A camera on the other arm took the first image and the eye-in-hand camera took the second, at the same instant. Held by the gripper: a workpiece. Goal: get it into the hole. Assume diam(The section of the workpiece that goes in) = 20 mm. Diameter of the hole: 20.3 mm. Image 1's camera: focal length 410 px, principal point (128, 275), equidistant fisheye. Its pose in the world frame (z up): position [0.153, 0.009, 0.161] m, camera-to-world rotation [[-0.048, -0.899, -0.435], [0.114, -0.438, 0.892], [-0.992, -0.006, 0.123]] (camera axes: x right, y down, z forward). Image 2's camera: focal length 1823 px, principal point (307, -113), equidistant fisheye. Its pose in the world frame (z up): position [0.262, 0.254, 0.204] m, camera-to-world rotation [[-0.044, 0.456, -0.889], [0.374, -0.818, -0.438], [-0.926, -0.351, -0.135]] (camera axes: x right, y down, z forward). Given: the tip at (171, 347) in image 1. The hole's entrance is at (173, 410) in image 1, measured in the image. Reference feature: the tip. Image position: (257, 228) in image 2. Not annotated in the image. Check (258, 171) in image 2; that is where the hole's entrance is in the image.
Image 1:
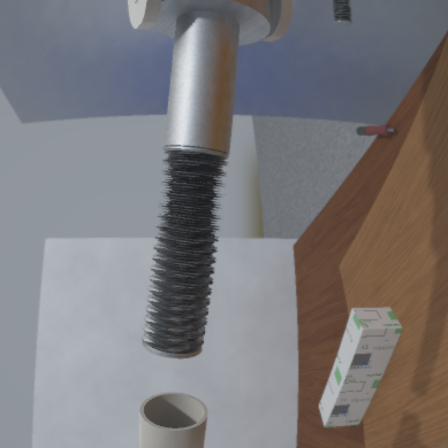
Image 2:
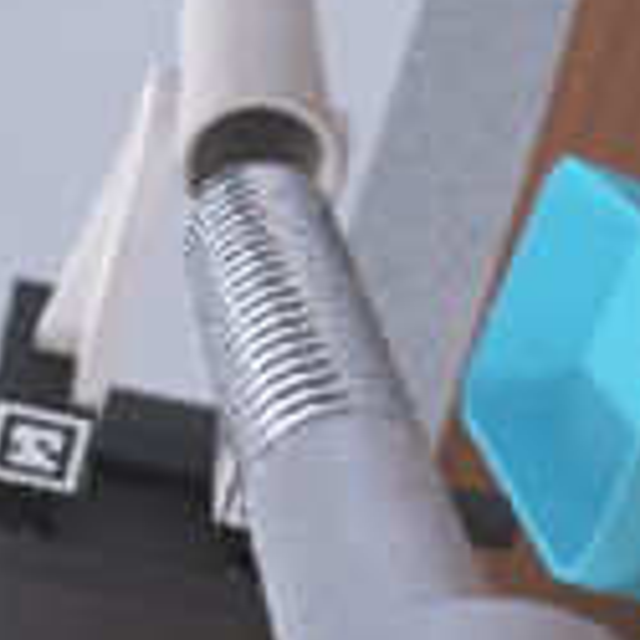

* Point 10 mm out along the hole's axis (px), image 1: (175, 385)
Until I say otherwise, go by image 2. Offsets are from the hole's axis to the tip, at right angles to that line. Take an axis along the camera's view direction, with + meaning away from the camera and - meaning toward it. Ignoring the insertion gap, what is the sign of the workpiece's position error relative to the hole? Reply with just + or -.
-
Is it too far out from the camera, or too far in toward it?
Too far in toward the camera, 3.2 mm.
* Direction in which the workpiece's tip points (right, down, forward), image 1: [-0.10, 0.97, 0.21]
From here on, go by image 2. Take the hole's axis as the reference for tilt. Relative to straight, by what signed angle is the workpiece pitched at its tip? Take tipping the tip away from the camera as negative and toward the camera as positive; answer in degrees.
-2°
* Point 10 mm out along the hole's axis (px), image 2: (259, 204)
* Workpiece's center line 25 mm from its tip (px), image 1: (182, 270)
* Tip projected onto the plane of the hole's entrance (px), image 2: (253, 150)
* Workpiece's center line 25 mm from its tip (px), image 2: (287, 323)
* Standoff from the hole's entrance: 22.3 mm
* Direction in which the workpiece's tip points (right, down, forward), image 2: [-0.16, -0.27, 0.95]
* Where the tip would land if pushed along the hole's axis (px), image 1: (168, 405)
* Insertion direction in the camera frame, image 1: [0.00, 0.96, 0.28]
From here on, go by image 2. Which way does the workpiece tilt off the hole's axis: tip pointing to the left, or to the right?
Left
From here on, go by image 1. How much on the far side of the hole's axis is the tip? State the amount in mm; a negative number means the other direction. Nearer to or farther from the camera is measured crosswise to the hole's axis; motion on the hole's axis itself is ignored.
+2.8
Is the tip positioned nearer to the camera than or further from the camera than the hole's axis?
Further
